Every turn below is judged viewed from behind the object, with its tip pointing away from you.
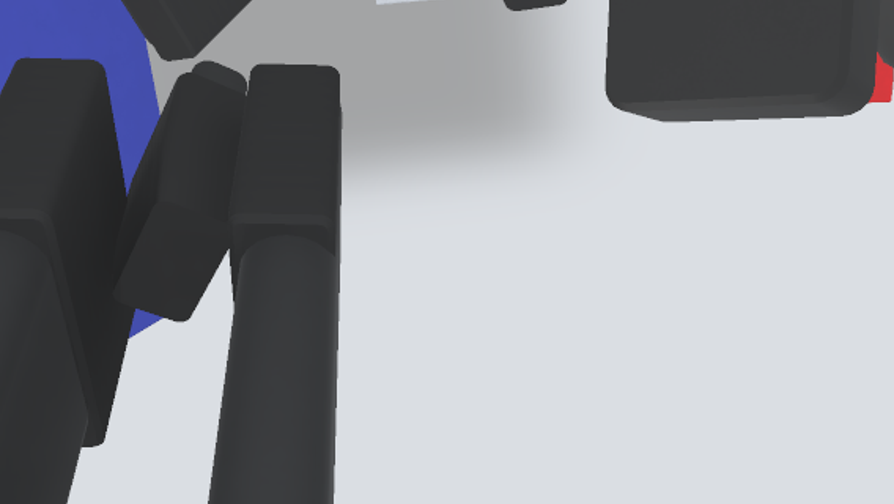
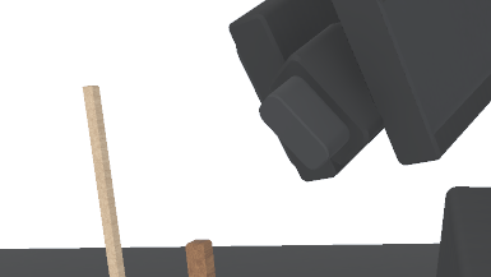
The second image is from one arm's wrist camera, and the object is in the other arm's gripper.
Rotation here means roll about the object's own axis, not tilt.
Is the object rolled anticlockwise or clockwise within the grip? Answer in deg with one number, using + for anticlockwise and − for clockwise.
-26
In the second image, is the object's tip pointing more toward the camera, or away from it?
toward
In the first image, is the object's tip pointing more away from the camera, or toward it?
away
